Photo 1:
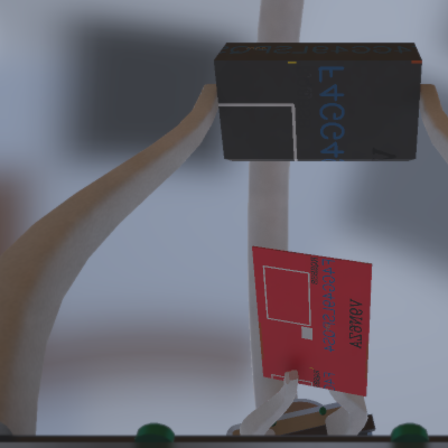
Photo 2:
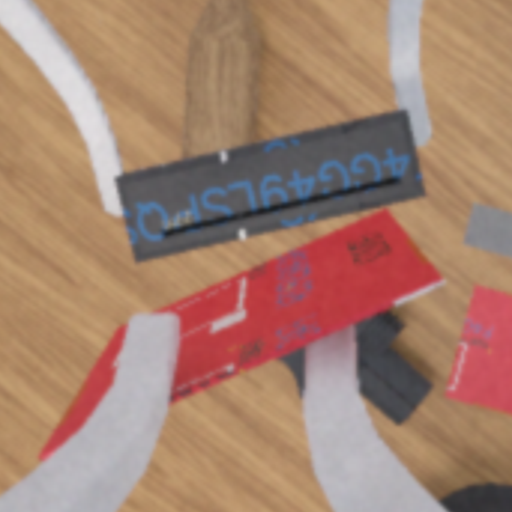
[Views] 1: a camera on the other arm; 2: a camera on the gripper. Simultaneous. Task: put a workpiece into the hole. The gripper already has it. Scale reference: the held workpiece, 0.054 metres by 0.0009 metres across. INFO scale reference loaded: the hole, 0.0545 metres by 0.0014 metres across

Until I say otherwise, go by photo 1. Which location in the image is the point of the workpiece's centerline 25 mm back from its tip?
x=311, y=297
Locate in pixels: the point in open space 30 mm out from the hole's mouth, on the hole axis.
x=326, y=210
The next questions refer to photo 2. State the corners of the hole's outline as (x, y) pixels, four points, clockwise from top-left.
x=165, y=230, x=395, y=177, x=396, y=183, x=167, y=236
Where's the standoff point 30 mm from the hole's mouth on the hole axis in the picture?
x=281, y=215
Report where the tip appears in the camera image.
x=252, y=270
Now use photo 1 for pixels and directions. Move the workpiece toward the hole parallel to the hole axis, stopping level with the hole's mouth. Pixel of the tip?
x=307, y=136
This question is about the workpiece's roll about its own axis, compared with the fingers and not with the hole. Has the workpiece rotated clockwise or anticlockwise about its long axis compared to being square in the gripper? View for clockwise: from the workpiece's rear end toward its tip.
Anticlockwise
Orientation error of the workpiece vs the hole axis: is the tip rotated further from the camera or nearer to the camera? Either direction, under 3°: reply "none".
none
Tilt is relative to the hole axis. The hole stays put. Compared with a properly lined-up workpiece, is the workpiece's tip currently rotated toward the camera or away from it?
The tip is rotated 2.0° toward the camera.
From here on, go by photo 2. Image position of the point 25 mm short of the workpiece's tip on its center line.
x=249, y=291
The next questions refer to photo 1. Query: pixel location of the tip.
x=310, y=254
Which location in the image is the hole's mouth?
x=325, y=144
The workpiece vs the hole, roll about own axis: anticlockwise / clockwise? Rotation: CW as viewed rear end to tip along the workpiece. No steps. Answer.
Anticlockwise
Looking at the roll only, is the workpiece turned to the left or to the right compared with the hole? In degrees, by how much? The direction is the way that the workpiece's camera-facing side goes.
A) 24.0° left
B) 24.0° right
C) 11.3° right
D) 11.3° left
D
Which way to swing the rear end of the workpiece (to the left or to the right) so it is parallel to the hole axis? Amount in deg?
0.3° right
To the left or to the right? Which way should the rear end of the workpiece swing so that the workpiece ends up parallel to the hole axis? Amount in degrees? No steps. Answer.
0.3° right
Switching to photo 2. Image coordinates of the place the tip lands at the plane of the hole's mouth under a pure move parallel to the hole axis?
x=256, y=242
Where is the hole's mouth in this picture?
x=280, y=206
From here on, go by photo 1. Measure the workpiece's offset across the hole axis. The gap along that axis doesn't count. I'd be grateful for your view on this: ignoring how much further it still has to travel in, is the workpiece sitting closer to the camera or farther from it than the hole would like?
farther
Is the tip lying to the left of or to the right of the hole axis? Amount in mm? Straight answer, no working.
6.8 mm left
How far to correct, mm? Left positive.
-6.8 mm
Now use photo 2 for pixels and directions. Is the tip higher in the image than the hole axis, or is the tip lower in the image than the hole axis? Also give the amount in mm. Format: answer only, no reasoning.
8.0 mm lower
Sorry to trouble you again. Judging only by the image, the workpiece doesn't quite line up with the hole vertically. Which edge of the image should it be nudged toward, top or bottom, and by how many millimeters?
Top, 8.0 mm
